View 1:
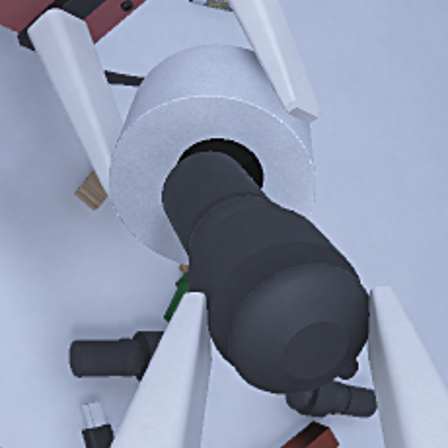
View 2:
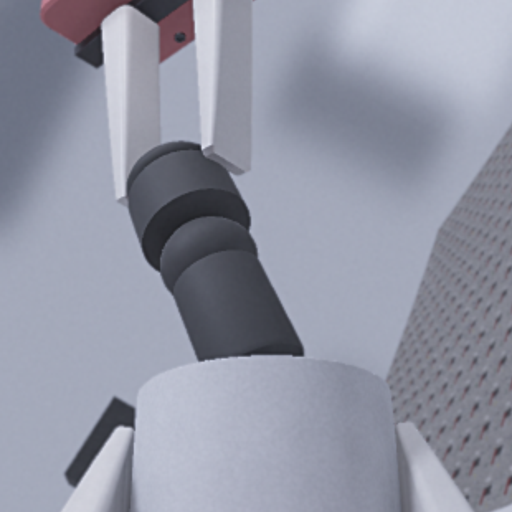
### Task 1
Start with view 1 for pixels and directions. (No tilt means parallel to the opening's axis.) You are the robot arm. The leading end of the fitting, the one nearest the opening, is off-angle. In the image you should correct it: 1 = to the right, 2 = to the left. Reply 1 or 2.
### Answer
1
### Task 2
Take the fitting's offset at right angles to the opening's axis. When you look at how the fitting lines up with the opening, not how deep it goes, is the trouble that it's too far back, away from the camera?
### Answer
Yes
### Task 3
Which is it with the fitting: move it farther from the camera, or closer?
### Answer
Move it closer to the camera, 1.1 mm.
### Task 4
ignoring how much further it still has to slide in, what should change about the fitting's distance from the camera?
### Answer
make it closer
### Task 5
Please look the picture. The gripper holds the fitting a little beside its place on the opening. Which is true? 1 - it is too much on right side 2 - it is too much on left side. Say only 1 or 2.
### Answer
2
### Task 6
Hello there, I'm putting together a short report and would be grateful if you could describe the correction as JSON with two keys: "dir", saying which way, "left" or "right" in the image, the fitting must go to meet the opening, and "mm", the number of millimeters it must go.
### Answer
{"dir": "right", "mm": 3.4}
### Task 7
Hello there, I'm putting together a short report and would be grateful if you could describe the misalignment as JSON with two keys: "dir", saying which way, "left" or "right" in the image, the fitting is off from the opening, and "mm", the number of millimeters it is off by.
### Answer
{"dir": "left", "mm": 3.4}
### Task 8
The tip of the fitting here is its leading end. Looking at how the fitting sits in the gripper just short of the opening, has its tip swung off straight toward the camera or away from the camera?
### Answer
Its tip has swung 11° away from the camera.
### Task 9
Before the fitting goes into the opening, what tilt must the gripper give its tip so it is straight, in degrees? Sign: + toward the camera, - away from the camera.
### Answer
+11°
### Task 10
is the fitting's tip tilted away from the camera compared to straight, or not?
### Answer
yes
